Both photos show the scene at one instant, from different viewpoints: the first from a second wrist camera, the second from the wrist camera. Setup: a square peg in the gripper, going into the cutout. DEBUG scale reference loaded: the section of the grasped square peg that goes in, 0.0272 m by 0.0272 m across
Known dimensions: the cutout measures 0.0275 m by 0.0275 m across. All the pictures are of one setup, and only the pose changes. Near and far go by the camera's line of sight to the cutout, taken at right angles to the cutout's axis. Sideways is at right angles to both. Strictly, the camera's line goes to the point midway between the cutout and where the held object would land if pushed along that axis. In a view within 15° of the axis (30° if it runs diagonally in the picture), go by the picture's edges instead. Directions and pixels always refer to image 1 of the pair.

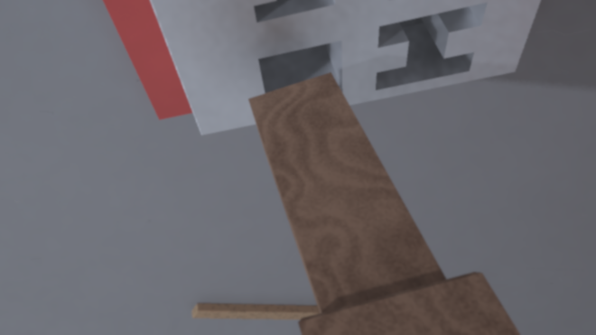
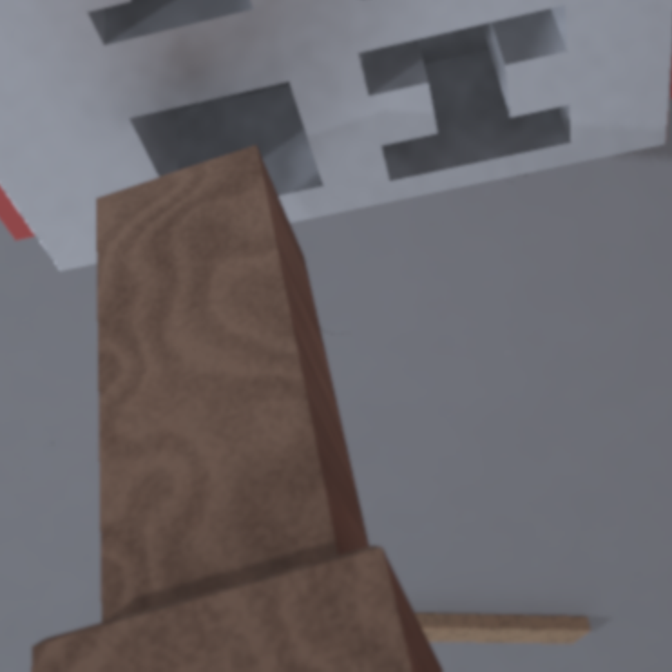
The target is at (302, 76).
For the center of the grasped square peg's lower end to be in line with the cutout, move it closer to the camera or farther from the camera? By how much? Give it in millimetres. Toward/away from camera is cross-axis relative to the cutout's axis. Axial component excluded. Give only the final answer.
Closer, 0.4 mm
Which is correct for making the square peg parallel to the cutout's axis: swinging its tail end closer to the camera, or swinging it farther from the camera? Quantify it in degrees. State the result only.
Farther, 6°
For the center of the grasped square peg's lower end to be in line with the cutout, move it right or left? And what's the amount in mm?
Right, 5.5 mm

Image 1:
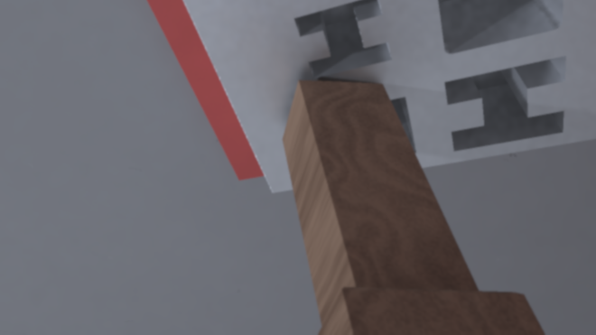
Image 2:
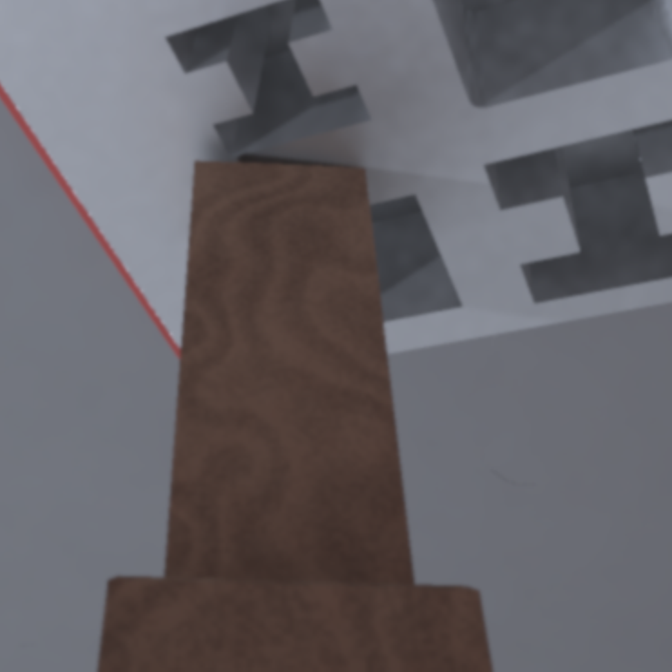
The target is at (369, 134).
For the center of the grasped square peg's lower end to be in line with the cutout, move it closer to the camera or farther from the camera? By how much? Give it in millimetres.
Farther, 14.7 mm
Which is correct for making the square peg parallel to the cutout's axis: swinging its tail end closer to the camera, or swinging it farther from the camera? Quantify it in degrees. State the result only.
Closer, 3°
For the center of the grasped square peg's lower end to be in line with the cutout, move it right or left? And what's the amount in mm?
Right, 11.2 mm

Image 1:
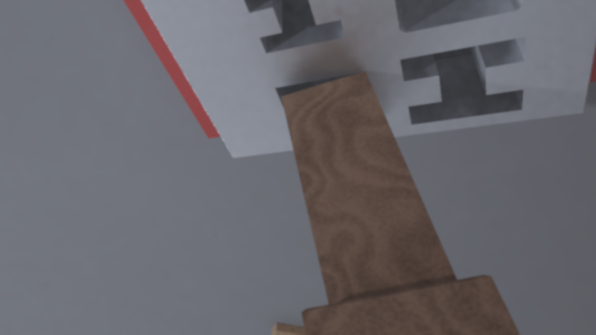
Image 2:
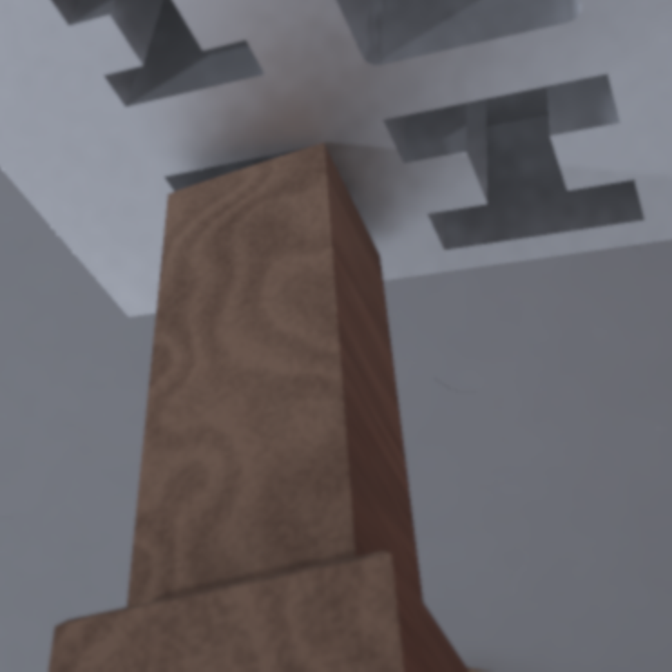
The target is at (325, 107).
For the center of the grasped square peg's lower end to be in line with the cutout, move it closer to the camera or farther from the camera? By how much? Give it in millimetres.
Farther, 1.2 mm
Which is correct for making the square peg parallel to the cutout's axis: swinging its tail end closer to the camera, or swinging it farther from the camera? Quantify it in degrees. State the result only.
Farther, 6°
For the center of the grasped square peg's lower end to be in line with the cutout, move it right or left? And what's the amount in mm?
Left, 1.9 mm

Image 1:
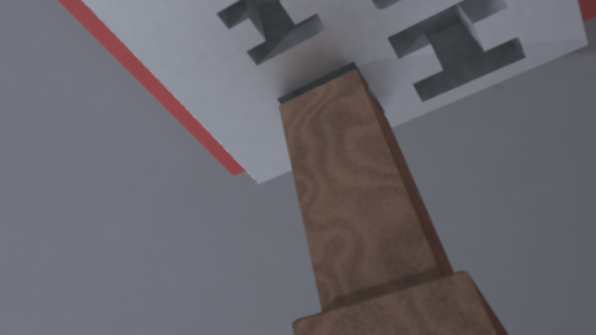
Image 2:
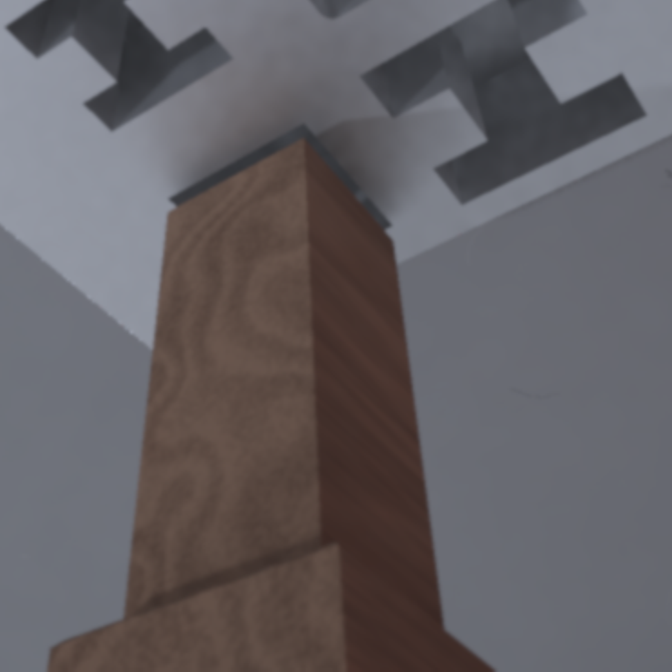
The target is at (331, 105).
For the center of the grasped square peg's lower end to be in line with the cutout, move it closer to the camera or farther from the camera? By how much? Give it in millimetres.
Closer, 0.1 mm
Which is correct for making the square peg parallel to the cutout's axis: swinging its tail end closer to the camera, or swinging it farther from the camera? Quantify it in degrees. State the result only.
0°
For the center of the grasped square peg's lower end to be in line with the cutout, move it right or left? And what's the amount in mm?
Right, 0.1 mm

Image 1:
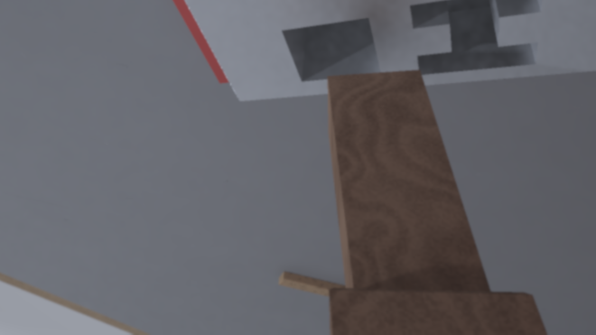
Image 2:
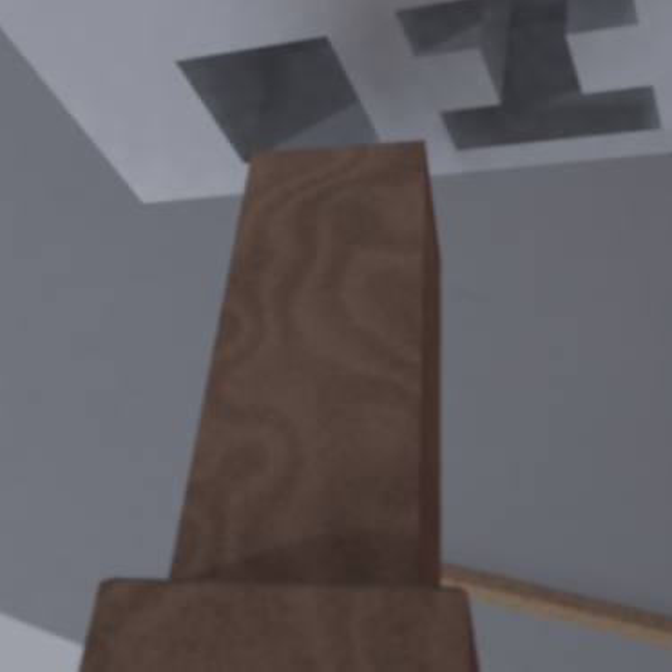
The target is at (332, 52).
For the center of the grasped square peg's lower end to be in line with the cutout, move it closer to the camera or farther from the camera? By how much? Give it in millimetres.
Closer, 8.9 mm
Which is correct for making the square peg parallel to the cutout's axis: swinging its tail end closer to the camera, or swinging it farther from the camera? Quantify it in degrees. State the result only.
Farther, 8°
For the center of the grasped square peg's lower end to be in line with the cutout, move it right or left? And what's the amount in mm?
Left, 12.6 mm
